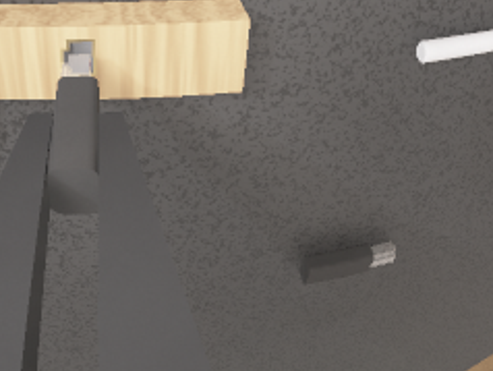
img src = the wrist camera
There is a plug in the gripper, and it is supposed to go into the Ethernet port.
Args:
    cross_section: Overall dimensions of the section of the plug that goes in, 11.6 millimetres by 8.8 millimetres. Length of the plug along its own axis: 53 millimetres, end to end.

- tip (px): (80, 69)
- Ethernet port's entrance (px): (81, 58)
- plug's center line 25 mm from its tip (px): (77, 118)
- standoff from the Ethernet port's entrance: 6.8 mm
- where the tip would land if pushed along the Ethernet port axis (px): (81, 58)
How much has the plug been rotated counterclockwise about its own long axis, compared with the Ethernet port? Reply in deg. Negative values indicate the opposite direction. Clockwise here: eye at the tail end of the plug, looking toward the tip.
0.0
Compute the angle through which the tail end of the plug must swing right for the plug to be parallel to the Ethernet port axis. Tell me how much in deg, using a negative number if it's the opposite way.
-0.1
